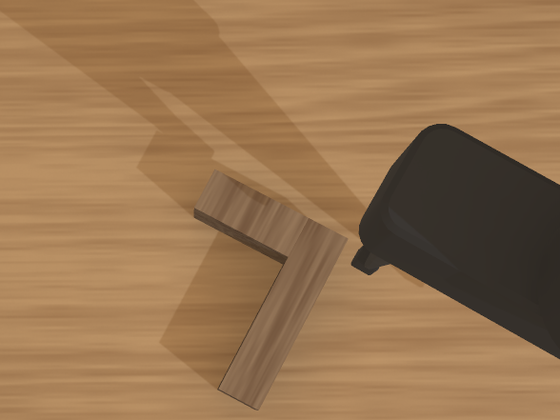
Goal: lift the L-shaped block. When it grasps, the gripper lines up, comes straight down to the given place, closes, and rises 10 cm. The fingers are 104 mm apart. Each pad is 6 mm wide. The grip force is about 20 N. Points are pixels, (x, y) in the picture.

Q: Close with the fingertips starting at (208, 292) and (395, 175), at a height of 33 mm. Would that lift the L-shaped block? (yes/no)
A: no
